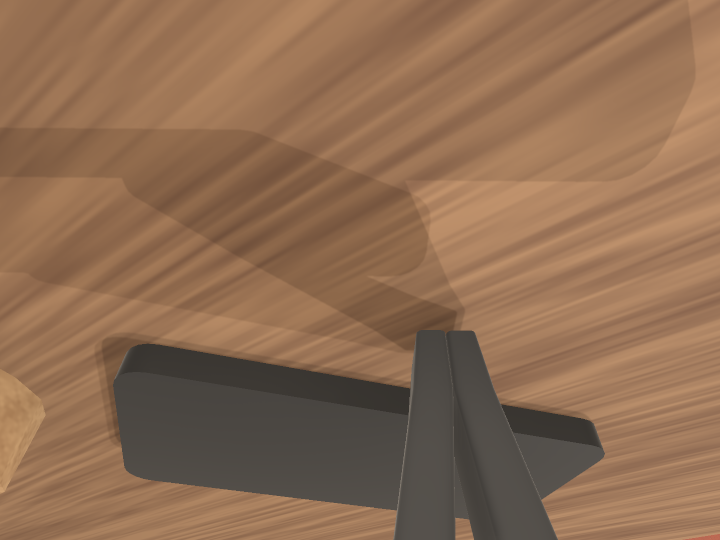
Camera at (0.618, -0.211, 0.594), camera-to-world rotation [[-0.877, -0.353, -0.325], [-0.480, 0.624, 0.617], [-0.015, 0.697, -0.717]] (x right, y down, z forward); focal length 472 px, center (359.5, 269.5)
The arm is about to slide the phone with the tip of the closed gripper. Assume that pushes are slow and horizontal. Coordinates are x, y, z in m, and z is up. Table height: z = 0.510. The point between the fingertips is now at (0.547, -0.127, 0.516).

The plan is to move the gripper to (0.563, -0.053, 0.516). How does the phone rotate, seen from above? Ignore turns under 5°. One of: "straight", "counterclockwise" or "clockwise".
counterclockwise
